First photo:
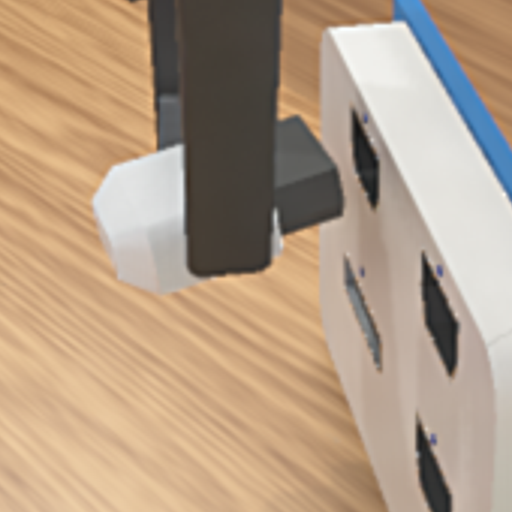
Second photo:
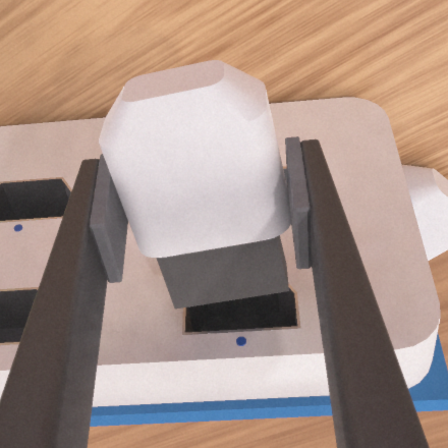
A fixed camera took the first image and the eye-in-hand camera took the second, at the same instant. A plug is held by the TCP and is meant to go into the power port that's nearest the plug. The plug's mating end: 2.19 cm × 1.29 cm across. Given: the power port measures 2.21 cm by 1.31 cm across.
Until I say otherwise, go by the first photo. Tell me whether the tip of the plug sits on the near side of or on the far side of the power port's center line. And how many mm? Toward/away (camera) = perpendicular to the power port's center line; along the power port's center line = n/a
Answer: 0.9 mm to the near side
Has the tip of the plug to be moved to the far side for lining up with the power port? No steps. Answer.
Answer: yes
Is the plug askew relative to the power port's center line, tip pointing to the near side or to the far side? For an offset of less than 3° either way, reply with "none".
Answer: none
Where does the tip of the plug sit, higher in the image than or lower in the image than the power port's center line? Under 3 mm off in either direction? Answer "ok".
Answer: ok
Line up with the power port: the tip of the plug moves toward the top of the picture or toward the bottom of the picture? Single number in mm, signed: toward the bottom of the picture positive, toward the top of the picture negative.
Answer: -0.4
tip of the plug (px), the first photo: (324, 168)
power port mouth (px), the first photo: (365, 161)
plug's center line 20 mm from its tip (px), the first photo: (224, 201)
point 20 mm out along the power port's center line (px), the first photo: (261, 171)
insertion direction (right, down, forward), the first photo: [0.99, -0.08, 0.11]
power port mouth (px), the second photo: (240, 302)
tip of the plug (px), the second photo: (231, 277)
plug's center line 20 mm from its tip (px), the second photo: (207, 195)
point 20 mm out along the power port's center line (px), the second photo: (231, 236)
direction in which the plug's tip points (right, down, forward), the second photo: [0.24, 0.81, 0.53]
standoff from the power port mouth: 8.1 mm
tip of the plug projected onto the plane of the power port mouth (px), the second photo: (235, 302)
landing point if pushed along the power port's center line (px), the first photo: (366, 164)
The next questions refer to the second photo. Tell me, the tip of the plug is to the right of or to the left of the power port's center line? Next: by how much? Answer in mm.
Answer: 1.0 mm left
